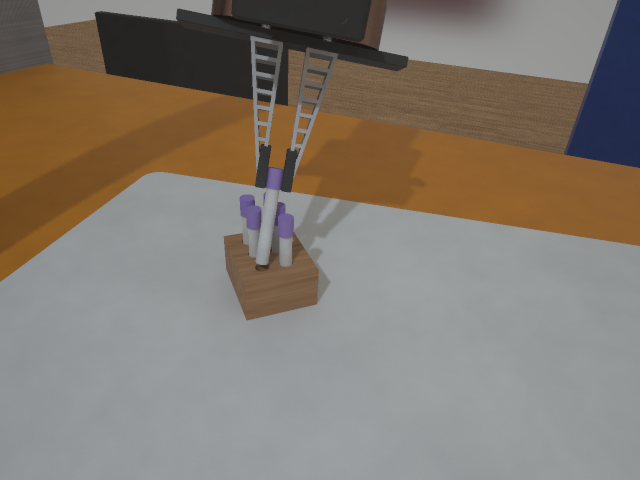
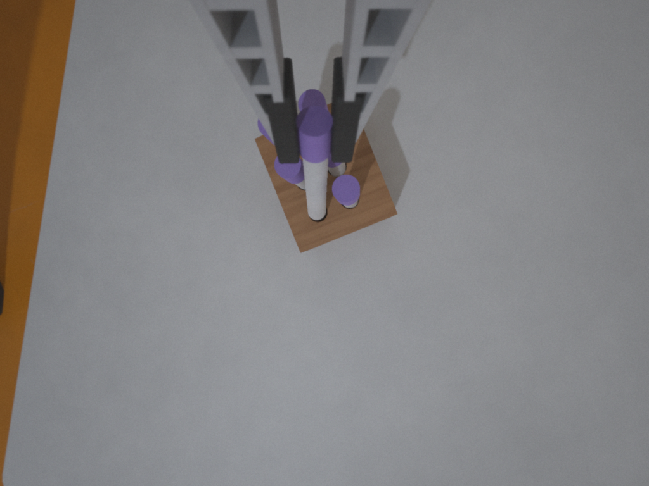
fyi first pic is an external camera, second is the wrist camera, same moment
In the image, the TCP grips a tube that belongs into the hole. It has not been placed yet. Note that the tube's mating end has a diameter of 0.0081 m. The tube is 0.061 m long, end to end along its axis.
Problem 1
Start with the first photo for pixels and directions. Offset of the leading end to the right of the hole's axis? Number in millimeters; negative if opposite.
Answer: -0.1
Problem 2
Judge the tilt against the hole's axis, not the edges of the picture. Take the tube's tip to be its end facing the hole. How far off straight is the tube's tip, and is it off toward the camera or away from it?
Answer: 19°, toward the camera
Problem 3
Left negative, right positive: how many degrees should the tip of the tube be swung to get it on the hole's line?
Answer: 10°
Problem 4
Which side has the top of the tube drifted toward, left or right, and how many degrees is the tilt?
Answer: Right, 10°
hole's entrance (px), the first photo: [261, 267]
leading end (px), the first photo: [261, 263]
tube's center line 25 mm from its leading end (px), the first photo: [267, 225]
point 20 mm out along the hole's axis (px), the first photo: [261, 240]
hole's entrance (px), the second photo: [317, 212]
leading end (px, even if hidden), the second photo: [316, 212]
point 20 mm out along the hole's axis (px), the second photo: [310, 209]
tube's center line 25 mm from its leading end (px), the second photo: [316, 186]
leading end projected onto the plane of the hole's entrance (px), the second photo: [317, 212]
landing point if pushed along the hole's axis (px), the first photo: [261, 267]
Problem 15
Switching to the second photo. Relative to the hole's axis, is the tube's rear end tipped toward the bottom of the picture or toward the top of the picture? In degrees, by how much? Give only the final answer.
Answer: 20° up
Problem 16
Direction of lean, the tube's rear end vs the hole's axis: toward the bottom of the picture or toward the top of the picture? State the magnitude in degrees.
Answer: 20° up
